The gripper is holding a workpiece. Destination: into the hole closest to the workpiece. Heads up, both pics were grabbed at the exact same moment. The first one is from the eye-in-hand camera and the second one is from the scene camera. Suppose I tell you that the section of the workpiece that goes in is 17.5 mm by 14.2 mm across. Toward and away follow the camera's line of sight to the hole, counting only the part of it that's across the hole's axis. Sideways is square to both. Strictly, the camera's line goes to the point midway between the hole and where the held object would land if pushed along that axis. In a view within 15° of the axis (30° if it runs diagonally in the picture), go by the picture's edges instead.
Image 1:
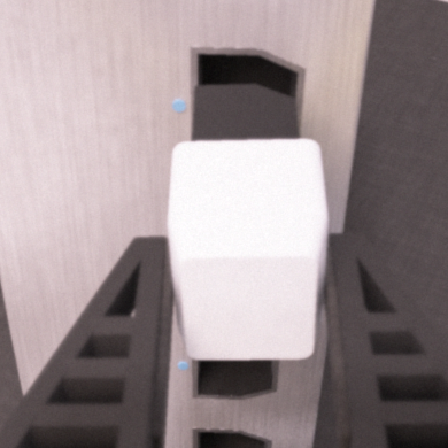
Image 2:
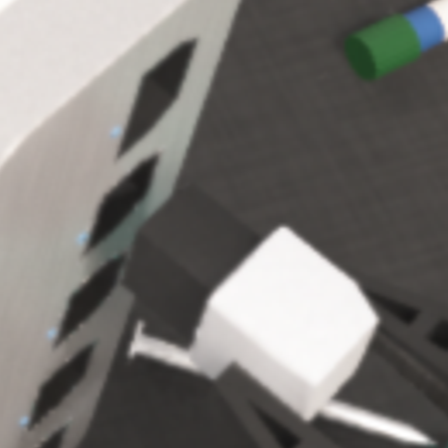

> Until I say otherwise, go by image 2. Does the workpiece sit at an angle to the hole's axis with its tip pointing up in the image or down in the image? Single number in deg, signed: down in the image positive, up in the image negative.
+1.2
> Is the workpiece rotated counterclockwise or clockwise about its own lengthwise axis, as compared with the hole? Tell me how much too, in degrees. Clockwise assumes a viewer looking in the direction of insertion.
2.7 deg counterclockwise
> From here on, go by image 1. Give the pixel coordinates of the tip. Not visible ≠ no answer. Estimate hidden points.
(246, 134)
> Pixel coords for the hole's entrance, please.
(246, 106)
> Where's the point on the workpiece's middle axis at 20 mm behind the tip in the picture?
(247, 224)
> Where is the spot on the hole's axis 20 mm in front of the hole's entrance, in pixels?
(244, 190)
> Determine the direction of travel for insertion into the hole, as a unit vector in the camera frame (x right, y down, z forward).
[0.05, -0.69, 0.72]
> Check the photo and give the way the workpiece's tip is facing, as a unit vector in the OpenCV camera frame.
[0.03, -0.69, 0.72]
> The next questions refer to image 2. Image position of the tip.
(156, 228)
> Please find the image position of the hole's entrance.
(123, 199)
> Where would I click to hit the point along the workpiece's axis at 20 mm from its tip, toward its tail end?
(256, 310)
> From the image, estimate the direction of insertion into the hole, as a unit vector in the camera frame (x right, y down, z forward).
[-0.70, -0.57, 0.42]
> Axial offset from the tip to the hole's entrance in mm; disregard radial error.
7 mm
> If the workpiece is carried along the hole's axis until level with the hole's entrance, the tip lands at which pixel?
(123, 199)
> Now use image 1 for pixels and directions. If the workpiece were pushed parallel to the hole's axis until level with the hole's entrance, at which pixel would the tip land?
(246, 107)
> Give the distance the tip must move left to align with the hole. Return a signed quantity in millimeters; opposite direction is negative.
0
